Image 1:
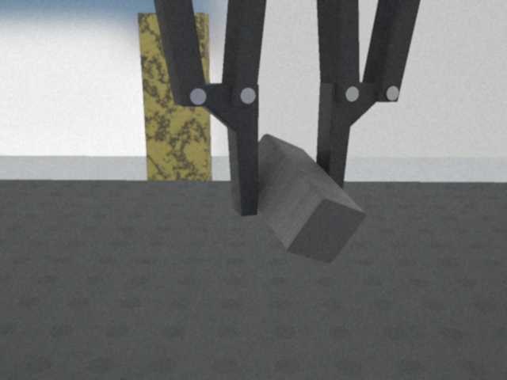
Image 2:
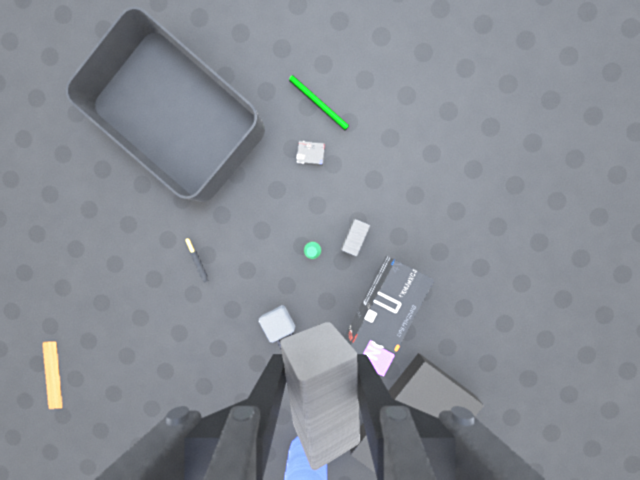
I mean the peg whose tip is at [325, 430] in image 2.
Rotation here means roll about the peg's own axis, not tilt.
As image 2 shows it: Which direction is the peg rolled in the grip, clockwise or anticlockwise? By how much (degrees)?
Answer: 26 deg anticlockwise

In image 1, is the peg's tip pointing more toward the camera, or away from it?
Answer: Toward

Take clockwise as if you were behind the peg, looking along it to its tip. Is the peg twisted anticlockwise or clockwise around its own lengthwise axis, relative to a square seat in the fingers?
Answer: Anticlockwise
